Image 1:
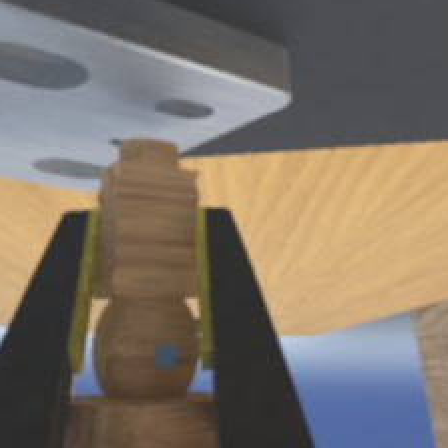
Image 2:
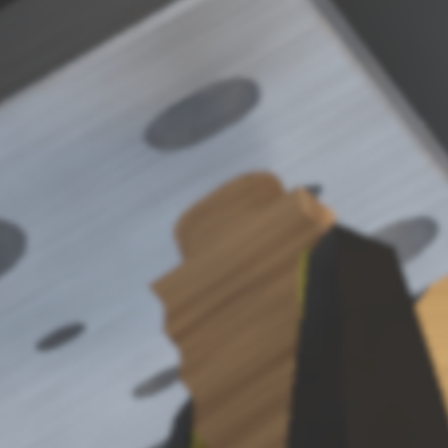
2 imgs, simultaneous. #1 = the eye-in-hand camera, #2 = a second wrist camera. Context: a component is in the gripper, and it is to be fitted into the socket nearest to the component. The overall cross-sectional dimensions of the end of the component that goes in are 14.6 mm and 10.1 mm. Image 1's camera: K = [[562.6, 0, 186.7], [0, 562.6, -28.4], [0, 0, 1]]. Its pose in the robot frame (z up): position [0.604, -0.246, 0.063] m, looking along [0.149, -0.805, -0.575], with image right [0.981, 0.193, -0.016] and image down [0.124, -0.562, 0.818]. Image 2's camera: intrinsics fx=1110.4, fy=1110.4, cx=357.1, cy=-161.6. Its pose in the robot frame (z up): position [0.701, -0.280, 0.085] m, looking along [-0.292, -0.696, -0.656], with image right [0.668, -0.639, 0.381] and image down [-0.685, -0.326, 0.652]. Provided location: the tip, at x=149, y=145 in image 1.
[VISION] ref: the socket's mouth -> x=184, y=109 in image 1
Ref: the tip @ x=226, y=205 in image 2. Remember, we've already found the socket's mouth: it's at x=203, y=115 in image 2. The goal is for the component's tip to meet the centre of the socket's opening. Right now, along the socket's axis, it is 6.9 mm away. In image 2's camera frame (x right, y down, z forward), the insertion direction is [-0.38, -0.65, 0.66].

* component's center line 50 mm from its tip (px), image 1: x=144, y=411
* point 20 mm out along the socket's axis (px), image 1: x=182, y=198
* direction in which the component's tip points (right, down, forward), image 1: [-0.02, -0.83, 0.55]
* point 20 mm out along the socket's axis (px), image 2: x=257, y=266
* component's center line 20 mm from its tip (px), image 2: x=288, y=358
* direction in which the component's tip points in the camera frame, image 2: [-0.42, -0.63, 0.65]
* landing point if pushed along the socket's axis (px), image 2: x=209, y=157
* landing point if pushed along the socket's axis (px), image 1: x=151, y=117
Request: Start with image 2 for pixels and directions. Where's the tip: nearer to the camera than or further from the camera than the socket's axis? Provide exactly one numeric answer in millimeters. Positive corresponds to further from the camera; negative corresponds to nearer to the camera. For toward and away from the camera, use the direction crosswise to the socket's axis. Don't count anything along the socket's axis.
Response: 9.9
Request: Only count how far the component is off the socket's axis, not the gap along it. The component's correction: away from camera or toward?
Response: Toward the camera.
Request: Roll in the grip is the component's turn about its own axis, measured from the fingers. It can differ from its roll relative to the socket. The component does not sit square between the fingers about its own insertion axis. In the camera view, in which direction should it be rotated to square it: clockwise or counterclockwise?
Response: Counterclockwise
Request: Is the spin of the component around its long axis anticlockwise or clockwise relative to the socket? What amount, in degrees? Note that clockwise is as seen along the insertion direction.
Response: anticlockwise, 3°
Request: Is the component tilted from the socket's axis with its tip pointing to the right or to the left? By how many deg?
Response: left, 3°
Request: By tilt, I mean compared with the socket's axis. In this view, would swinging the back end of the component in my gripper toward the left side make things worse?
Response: No
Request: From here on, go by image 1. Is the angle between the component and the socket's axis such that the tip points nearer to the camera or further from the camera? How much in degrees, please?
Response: nearer, 2°
